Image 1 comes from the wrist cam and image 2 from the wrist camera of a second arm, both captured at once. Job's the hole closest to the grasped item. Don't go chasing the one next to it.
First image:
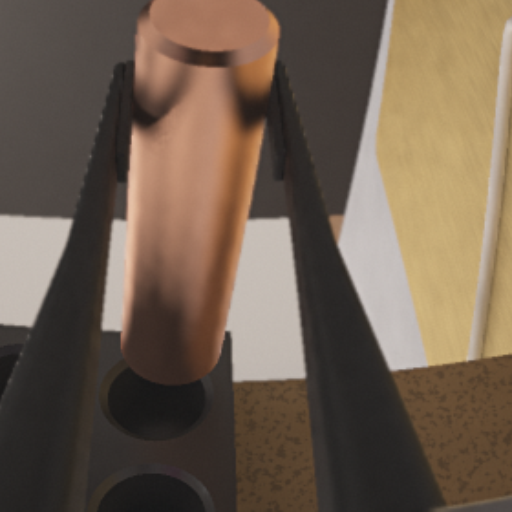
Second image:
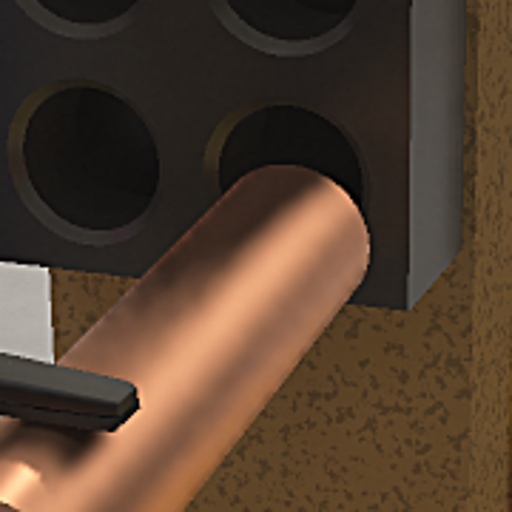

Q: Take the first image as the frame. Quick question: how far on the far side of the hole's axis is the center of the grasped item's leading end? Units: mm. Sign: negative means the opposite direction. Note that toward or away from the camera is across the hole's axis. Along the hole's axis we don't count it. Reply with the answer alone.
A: 6.4

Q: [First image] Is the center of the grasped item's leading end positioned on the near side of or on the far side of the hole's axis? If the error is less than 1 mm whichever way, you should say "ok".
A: far side

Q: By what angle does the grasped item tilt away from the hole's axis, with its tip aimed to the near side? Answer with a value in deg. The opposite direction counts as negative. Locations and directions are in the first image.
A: -1

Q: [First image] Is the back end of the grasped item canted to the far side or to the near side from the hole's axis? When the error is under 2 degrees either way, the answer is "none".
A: none

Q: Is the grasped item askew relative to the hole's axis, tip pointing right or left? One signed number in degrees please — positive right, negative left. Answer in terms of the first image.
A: -5

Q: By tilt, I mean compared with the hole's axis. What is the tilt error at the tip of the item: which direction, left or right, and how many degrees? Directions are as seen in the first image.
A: Left, 5°

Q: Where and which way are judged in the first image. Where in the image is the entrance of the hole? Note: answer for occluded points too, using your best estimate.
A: (156, 394)

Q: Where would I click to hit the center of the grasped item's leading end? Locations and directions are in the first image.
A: (170, 348)

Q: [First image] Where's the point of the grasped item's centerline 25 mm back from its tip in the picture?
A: (177, 293)

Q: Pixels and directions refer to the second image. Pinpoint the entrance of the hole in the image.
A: (285, 183)

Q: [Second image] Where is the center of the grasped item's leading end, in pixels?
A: (297, 234)

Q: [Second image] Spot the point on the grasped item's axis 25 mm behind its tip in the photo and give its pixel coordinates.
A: (239, 300)

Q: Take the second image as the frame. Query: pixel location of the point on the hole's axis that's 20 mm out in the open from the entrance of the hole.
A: (240, 220)

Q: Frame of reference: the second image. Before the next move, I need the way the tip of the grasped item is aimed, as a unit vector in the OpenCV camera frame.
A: [0.33, -0.41, 0.85]

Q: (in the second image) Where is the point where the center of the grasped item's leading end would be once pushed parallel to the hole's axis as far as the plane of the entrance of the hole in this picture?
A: (324, 209)

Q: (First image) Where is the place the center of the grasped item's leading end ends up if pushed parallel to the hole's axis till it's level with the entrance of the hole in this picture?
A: (171, 373)

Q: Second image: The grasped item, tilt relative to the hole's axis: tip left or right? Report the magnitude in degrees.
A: 0 degrees

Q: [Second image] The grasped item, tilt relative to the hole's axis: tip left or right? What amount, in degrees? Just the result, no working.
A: 0 degrees

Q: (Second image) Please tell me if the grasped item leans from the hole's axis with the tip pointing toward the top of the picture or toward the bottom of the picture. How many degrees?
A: 5 degrees up

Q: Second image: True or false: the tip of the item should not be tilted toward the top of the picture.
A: True
